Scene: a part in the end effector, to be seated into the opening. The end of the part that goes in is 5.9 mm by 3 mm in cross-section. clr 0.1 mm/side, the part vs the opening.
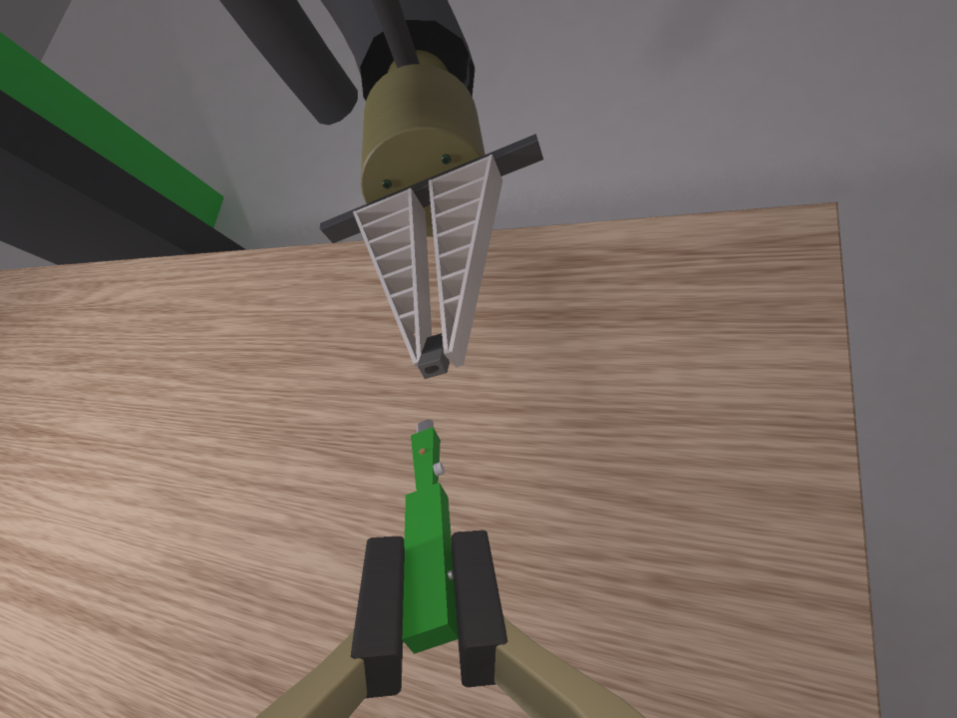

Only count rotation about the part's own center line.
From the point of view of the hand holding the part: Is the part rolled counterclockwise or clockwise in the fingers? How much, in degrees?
Counterclockwise, 23 degrees
